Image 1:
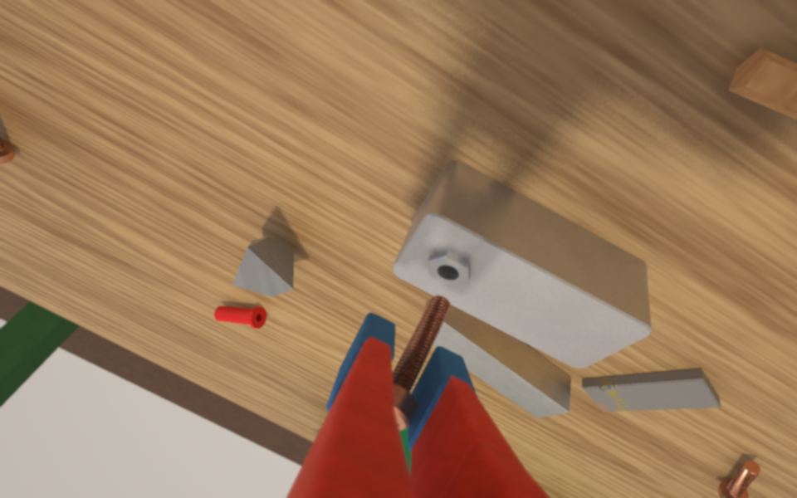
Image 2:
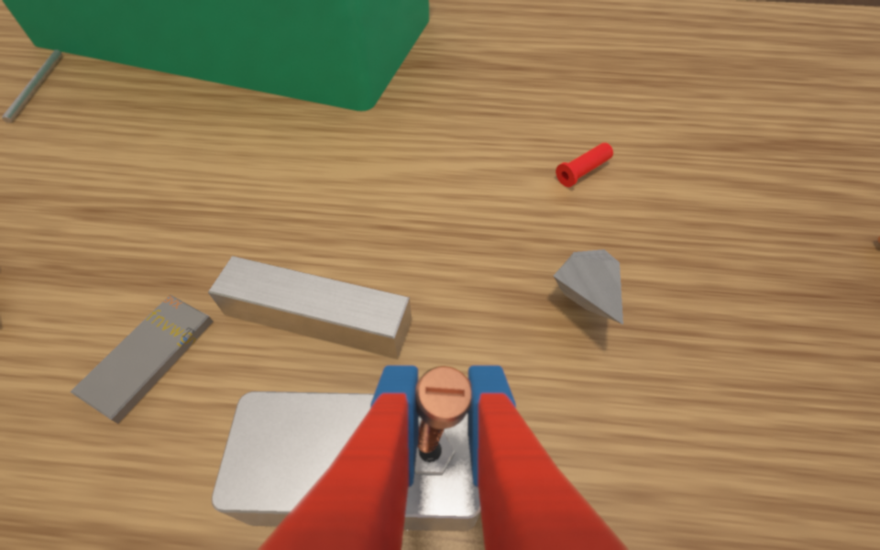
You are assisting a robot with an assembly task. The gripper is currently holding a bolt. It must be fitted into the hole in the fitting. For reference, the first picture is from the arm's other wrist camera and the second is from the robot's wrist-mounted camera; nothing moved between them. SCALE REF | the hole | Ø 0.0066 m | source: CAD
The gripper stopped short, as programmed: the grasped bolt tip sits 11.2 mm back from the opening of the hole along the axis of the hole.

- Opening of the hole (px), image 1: (448, 272)
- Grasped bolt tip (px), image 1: (441, 302)
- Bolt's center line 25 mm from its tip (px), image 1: (403, 377)
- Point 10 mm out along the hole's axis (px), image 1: (439, 299)
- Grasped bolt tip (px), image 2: (426, 441)
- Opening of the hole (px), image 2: (430, 450)
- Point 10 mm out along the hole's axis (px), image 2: (429, 439)
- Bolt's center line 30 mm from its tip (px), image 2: (441, 401)
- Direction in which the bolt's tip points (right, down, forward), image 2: [-0.13, 0.56, 0.82]
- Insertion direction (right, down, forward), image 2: [0.00, 0.58, 0.82]
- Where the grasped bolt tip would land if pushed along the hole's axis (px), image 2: (427, 452)
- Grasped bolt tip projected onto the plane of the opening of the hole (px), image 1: (450, 272)
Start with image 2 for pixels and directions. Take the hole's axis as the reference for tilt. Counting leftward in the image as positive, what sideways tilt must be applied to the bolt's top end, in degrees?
7°
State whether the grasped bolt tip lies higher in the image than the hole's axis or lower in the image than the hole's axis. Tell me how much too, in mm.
Lower, 1 mm
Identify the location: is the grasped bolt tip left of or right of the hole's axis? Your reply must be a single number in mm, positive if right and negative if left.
-1
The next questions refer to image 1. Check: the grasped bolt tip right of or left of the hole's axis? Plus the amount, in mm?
Right, 1 mm
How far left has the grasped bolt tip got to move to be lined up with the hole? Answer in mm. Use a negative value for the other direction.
+1
